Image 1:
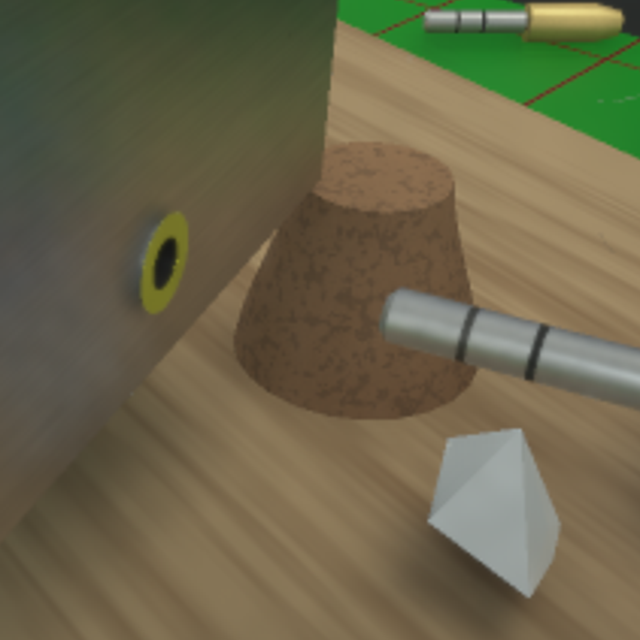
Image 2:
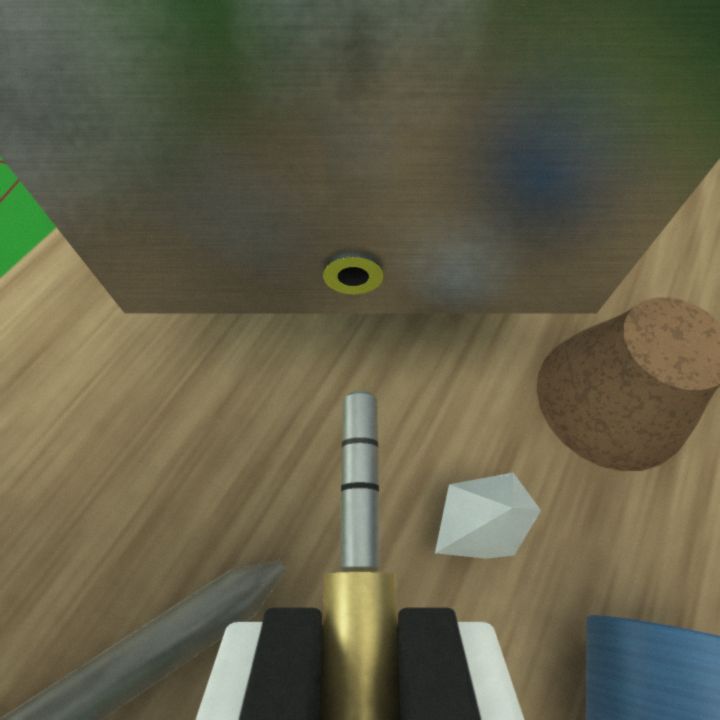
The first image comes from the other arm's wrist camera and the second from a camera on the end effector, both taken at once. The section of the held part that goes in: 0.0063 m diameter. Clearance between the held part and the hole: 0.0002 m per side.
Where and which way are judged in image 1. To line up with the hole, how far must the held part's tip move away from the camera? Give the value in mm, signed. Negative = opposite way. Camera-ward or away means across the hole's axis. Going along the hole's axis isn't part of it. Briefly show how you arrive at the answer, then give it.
Image 1: tip at [386, 312], hole at [165, 263]
Image 2: tip at [359, 395], hole at [353, 276]
Let g be the gap along the axis, d the offset away from image 1's camera, and s the offset downward in image 1
s ≈ -1.1 mm
In image 1 it looks 25.5 mm out along the axis: 0.93 g + 0.38 d = 25.5
In image 2 it looks 1.4 mm across the axis (right is positive): 0.84 d - 0.54 s = 1.4
Solving: g = 27.0 mm, d = 1.0 mm
=> -1.0
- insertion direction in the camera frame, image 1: [-0.88, -0.28, 0.38]
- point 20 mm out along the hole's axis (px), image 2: [352, 361]
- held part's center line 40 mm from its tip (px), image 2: [359, 649]
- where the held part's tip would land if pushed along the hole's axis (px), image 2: [359, 275]
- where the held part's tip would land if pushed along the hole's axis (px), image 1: [170, 255]
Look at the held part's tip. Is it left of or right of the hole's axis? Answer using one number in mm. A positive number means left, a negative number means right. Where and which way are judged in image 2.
-1.4
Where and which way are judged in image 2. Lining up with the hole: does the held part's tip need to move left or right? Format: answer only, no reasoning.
left
